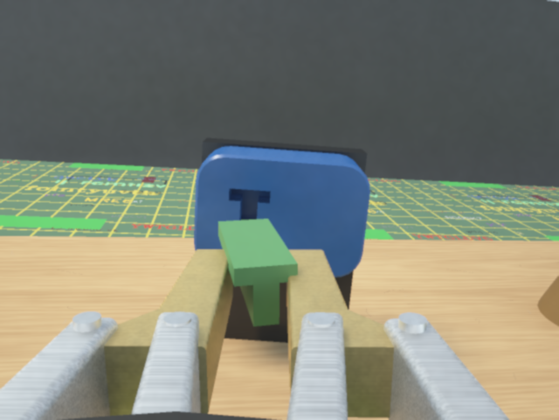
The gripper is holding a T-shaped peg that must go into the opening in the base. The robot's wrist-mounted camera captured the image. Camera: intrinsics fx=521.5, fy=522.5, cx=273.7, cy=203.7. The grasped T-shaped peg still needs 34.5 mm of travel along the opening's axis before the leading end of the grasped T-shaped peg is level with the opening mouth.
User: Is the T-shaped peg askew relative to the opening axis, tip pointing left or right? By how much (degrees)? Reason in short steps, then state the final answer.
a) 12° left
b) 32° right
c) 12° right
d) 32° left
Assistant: Tip at (243, 243)
30 mm back along its center line: (262, 287)
If it were straight, that would be at (234, 287)
The difference has a component of 27.6 px right
At about 4.47 px/mm, that's 27.6 / 4.47 = 6.2 mm
Its back end leans asin(6.2 / 30) = 12° that way, so its tip points left
So: a
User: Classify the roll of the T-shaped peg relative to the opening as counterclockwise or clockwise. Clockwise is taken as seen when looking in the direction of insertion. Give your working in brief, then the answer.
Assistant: Across its tip, its midline runs from (218, 245) to (268, 242)
Matched to the opening, that would run from (218, 243) to (268, 244)
So it's rolled about 4° counterclockwise
So: counterclockwise
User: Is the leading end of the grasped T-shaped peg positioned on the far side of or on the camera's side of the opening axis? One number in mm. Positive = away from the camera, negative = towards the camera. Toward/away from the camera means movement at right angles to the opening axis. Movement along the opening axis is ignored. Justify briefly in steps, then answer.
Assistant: Tip at (243, 243), opening at (248, 209)
Gap along the axis ≈ 34.5 mm
Pushed straight in, it lands at (250, 211)
Its miss has a component of 1.4 px away from the camera
Scale that way ≈ 2.82 px/mm
Offset = 1.4 / 2.82 = 0.5 mm
So: +0.5
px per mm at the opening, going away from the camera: 2.8
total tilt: 12°
